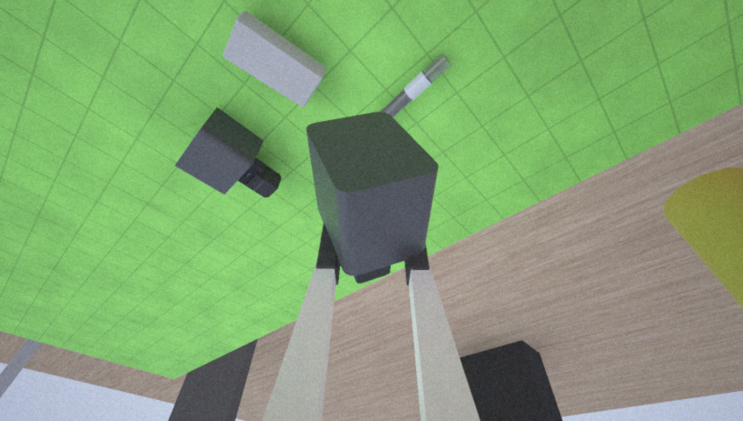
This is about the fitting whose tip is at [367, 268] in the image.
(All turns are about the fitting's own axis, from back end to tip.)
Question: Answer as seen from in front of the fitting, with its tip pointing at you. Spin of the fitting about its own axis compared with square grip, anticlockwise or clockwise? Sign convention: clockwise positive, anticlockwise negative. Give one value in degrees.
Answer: 22.1
